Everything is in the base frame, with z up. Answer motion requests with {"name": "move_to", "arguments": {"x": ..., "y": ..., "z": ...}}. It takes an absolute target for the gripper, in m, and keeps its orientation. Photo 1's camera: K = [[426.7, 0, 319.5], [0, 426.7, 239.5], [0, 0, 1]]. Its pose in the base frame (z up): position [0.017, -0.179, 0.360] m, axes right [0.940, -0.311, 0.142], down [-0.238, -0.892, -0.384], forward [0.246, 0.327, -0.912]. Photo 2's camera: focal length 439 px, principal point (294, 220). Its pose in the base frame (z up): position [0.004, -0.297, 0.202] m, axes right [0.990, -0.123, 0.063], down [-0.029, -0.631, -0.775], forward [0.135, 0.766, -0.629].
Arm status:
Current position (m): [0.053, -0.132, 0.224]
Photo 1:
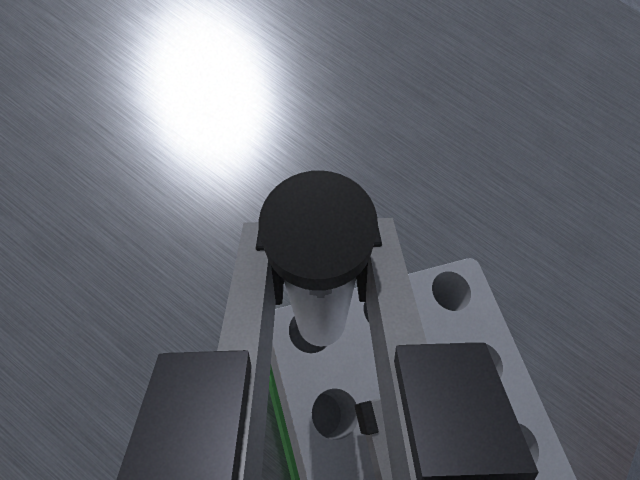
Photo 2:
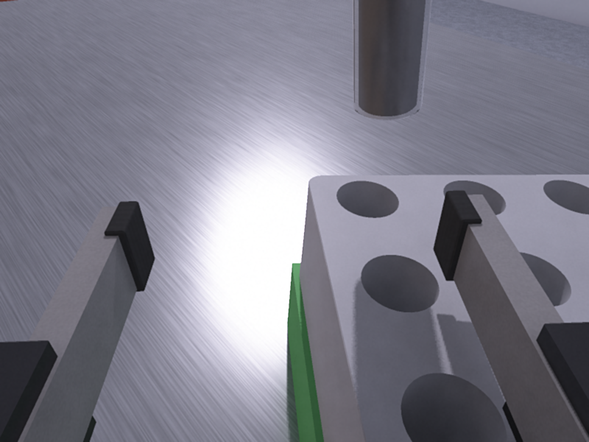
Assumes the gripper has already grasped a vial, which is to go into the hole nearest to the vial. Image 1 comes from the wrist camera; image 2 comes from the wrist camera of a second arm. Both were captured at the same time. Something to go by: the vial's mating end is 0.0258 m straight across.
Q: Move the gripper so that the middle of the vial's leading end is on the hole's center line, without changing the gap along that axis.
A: {"name": "move_to", "arguments": {"x": 0.054, "y": -0.128, "z": 0.224}}

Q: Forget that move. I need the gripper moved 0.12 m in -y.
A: {"name": "move_to", "arguments": {"x": 0.053, "y": -0.252, "z": 0.224}}
